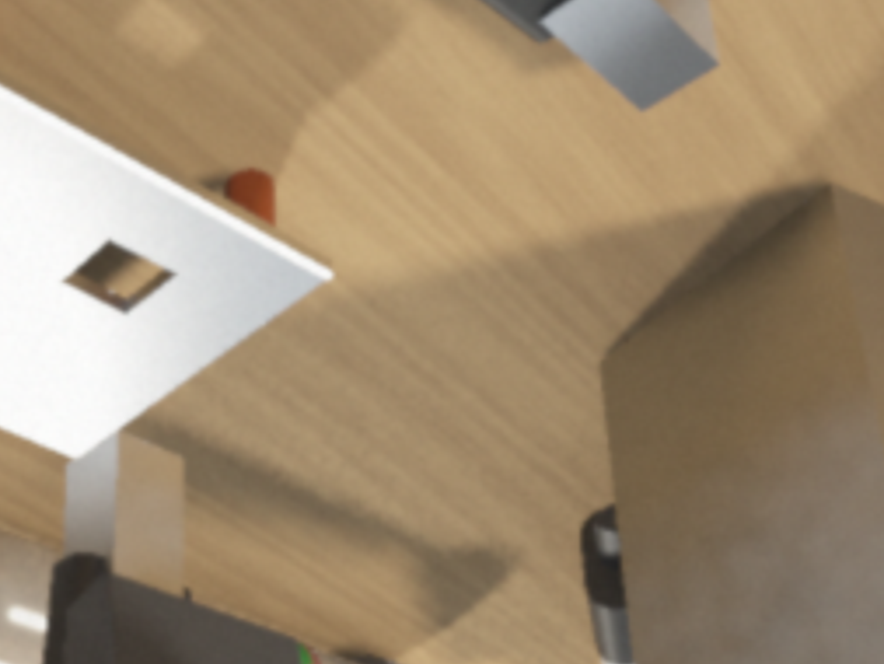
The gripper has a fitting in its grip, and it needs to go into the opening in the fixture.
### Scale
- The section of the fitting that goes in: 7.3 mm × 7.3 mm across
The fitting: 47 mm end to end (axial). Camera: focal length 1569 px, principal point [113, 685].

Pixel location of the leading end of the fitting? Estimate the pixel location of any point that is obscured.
[125, 459]

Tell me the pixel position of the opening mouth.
[117, 278]

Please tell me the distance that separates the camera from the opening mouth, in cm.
15.4 cm

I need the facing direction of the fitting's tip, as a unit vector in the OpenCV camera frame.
[0.02, -0.93, 0.38]

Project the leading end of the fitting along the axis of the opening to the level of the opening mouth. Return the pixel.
[131, 255]

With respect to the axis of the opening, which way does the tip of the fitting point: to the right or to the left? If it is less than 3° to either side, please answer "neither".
neither

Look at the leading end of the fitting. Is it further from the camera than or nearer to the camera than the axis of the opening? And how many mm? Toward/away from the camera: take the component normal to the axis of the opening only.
3.4 mm nearer

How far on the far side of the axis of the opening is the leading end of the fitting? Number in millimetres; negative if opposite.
-3.4
